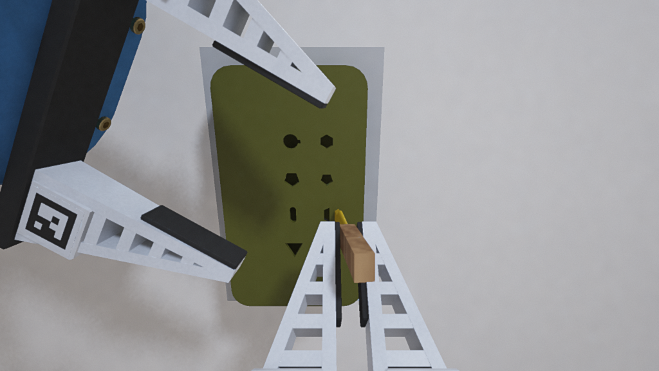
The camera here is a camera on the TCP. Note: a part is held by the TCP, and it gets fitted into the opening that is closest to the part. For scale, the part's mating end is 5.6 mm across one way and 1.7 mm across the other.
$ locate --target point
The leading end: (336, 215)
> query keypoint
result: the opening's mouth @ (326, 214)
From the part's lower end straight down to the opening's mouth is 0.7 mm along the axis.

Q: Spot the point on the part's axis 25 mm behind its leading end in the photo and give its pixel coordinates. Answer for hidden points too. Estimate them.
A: (344, 230)
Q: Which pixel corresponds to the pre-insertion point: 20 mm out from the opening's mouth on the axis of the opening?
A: (326, 235)
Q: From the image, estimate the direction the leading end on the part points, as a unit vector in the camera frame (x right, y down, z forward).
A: [-0.09, -0.12, 0.99]
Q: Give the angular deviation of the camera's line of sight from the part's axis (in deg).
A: 14
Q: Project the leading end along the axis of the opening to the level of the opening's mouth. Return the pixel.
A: (336, 214)
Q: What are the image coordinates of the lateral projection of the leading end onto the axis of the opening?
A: (326, 215)
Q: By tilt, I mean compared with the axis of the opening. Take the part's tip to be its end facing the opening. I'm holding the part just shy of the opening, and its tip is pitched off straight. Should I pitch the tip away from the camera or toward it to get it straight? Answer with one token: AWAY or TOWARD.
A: TOWARD
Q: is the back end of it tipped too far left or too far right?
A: right
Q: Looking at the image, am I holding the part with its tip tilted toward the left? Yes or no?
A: Yes
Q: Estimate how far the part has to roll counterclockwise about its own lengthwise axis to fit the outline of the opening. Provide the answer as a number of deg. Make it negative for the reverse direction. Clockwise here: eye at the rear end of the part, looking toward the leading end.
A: 0
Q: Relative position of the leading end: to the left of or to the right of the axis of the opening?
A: right
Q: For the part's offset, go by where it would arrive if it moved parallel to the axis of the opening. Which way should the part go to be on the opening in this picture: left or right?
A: left
